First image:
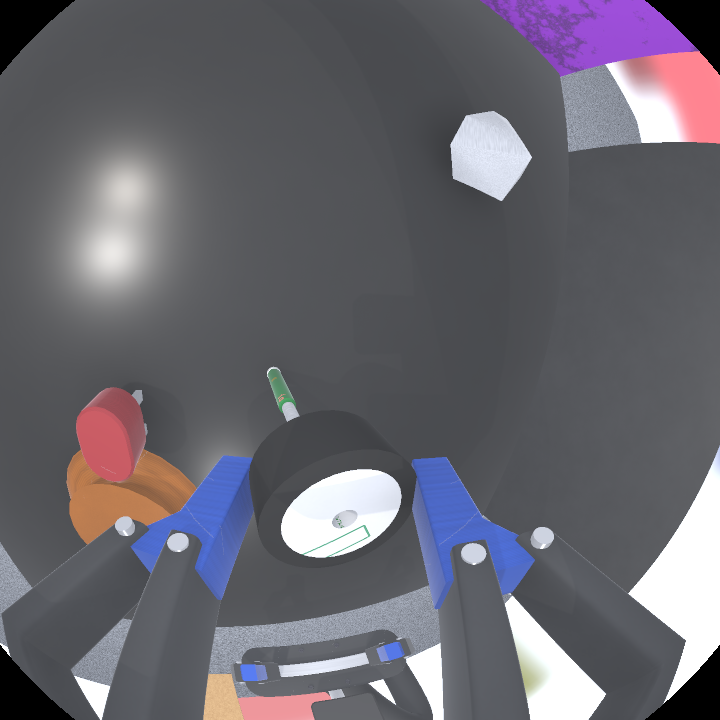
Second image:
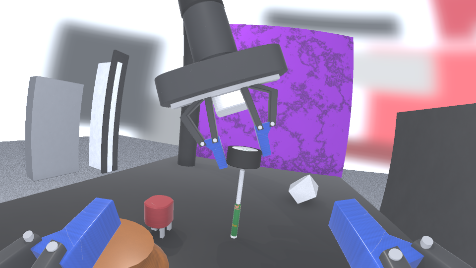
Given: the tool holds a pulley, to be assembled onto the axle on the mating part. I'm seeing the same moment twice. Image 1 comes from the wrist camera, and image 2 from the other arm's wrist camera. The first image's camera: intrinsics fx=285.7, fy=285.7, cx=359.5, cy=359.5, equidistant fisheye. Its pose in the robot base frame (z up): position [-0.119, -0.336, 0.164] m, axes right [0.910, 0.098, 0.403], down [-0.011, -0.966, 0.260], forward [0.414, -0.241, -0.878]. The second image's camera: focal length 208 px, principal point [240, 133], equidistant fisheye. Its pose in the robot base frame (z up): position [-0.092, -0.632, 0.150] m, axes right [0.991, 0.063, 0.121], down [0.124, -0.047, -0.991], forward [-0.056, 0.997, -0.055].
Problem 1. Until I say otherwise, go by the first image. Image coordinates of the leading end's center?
[320, 472]

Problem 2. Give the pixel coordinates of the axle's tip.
[315, 466]

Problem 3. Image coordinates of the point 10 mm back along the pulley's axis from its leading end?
[331, 494]

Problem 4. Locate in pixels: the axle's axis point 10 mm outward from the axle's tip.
[325, 486]

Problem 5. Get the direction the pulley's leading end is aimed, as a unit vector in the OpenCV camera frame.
[-0.41, -0.28, 0.87]

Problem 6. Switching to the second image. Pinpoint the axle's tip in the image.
[242, 169]

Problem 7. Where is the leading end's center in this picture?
[242, 164]

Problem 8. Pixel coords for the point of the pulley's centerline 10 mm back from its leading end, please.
[244, 156]

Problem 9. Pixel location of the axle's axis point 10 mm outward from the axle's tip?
[243, 160]

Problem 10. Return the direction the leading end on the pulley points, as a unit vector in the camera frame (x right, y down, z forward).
[-0.13, 0.99, 0.08]

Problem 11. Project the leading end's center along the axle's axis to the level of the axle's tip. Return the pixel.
[242, 168]

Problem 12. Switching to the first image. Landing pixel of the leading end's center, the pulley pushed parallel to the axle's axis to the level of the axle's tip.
[315, 462]

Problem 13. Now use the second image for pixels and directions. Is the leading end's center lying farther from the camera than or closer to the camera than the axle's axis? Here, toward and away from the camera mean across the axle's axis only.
farther

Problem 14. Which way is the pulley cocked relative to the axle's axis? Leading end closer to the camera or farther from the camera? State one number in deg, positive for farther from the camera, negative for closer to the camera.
+1
